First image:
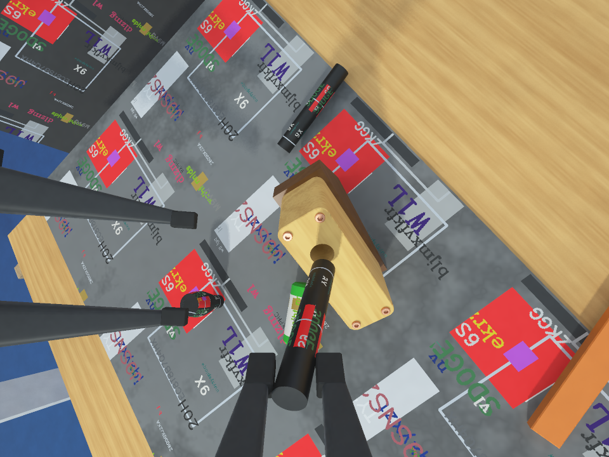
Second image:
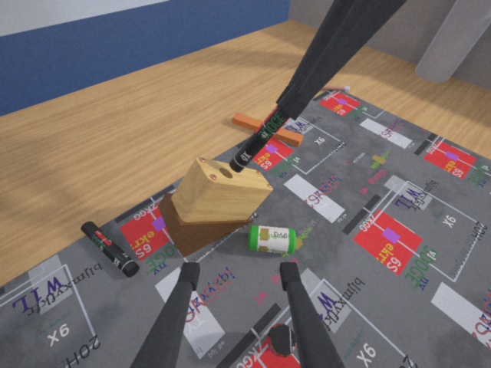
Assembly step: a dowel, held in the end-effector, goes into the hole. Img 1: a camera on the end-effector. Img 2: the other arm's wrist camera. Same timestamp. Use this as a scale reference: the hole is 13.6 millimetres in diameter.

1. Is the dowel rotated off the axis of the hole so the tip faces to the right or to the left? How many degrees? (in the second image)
left, 3.9°

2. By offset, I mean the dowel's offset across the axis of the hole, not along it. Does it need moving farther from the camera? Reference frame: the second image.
No.

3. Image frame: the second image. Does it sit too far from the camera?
Yes.

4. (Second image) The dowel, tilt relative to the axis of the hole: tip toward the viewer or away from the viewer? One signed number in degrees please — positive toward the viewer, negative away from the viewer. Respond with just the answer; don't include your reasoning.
-11.1

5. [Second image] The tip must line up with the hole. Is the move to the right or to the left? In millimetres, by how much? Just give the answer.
left, 3 mm

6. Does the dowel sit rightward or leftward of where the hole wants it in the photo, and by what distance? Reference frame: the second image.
Rightward, 3 mm

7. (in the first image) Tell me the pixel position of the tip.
(323, 268)

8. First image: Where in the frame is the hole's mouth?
(322, 254)

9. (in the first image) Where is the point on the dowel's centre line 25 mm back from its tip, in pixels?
(315, 298)

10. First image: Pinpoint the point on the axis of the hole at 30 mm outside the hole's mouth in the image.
(325, 287)

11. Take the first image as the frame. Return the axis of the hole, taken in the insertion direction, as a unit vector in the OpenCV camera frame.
[-0.01, -0.48, 0.88]

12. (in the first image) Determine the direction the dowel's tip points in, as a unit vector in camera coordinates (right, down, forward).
[0.20, -0.48, 0.86]

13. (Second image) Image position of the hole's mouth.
(226, 173)

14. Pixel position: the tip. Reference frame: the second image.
(235, 166)

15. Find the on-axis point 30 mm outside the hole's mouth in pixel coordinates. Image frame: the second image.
(245, 145)

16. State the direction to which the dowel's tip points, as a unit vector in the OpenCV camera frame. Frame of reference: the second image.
[-0.58, 0.59, 0.56]

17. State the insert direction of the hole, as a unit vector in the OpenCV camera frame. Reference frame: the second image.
[-0.57, 0.72, 0.40]

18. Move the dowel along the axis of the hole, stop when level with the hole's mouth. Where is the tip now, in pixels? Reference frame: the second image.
(229, 174)

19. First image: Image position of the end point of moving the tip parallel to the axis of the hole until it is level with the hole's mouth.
(322, 259)
